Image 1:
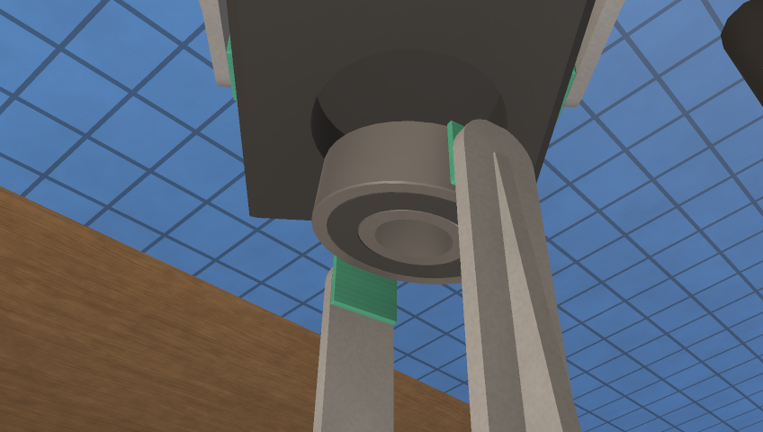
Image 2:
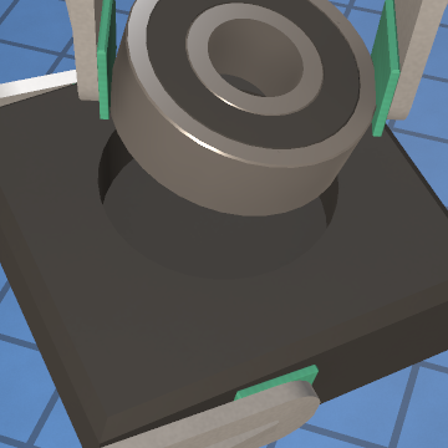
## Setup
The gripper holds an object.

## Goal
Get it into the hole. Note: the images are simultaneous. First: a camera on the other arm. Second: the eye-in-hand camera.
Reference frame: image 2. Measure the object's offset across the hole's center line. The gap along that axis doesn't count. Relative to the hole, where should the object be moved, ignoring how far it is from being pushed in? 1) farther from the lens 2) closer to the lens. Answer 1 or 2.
2

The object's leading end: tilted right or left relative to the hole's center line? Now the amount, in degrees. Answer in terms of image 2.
left, 13 degrees

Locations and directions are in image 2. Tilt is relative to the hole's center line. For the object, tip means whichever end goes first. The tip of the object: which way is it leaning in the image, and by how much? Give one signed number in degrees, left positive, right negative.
13°

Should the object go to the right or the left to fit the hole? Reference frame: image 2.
It should go to the left.

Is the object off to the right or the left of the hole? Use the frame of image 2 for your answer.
It's off to the right.
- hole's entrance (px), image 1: [408, 128]
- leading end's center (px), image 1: [421, 182]
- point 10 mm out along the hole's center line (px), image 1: [408, 162]
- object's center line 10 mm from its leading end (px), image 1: [415, 224]
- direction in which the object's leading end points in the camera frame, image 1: [0.15, -0.86, 0.49]
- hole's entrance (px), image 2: [218, 177]
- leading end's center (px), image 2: [230, 111]
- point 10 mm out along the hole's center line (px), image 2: [222, 140]
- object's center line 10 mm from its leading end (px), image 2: [249, 71]
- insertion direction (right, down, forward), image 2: [-0.06, 0.51, 0.86]
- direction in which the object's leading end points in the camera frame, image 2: [-0.28, 0.47, 0.84]
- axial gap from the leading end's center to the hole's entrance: 13.1 mm
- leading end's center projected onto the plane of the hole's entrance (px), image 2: [225, 160]
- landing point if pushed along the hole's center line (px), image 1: [420, 138]
